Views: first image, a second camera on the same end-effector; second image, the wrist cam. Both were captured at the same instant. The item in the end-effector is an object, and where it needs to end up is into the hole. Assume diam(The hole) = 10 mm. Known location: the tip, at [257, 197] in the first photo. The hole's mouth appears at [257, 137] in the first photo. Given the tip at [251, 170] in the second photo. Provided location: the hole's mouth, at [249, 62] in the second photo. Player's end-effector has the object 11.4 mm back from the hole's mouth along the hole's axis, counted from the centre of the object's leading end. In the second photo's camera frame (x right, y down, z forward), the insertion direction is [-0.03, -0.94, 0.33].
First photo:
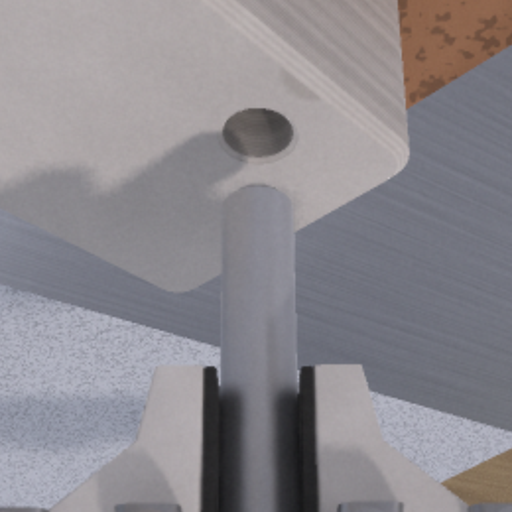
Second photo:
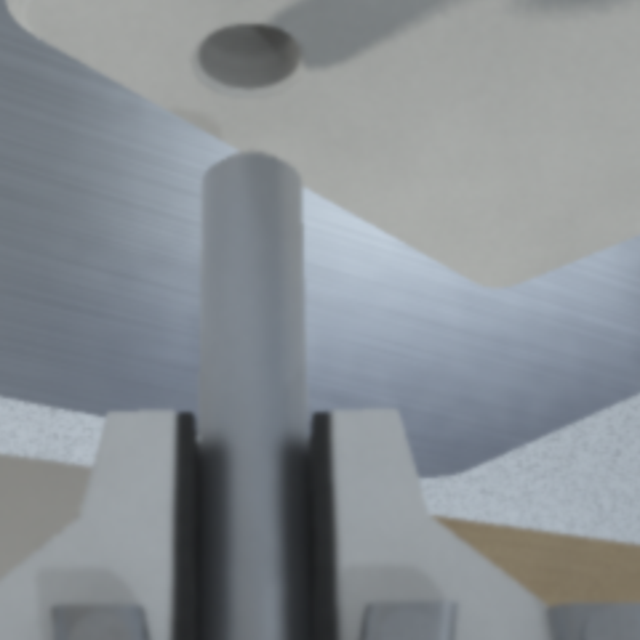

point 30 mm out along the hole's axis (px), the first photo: [256, 322]
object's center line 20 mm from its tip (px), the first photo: [258, 330]
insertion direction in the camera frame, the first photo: [0.00, -0.91, 0.41]
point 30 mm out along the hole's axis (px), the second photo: [256, 342]
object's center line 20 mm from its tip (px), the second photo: [253, 358]
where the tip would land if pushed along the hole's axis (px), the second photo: [249, 70]
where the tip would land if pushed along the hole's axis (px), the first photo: [258, 131]
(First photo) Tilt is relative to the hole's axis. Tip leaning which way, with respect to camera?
Toward the camera.
